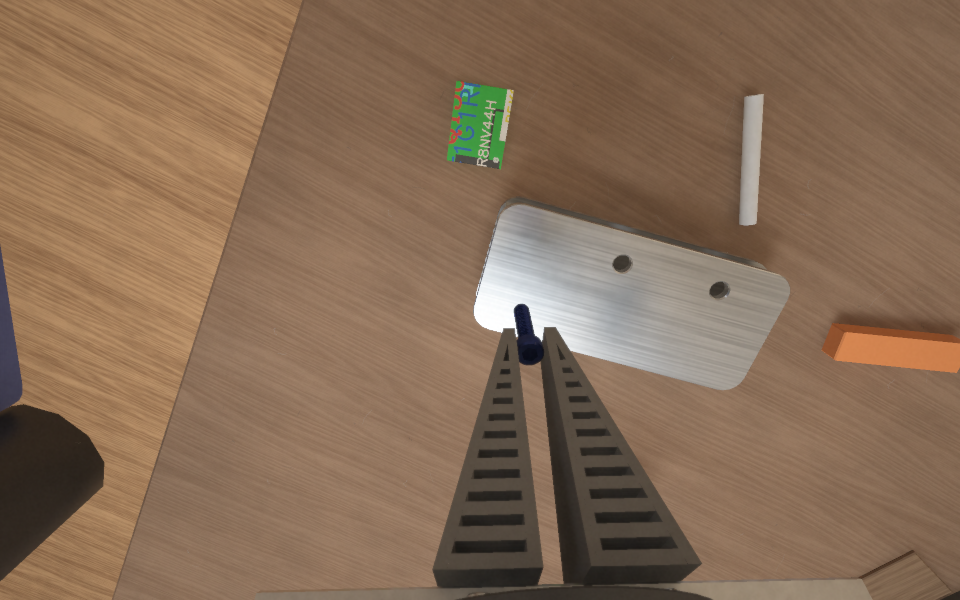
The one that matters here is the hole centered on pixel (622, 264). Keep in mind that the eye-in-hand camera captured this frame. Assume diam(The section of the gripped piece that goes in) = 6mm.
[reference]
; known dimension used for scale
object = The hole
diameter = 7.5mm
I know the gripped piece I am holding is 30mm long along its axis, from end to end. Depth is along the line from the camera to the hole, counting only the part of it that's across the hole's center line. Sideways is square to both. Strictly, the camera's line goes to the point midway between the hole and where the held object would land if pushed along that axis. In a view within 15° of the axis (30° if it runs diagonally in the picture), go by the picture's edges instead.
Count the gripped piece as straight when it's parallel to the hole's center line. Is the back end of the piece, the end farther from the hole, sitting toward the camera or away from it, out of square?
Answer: Away from it
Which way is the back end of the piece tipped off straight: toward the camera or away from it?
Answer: The back end is tipped away from the camera.
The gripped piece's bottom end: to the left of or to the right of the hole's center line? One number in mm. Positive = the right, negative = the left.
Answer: -43.2
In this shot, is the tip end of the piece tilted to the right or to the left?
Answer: It's tilted to the left.
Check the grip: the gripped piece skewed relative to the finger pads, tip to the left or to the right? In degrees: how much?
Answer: 0°
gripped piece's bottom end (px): [521, 310]
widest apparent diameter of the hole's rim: 19 px
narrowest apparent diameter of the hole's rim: 17 px
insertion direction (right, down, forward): [0.06, -0.36, 0.93]
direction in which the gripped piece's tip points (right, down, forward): [-0.01, -0.45, 0.89]
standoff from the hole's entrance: 28.5 mm
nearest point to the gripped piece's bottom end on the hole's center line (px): [640, 286]
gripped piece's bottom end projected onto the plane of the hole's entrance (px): [519, 285]
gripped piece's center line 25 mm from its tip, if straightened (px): [522, 339]
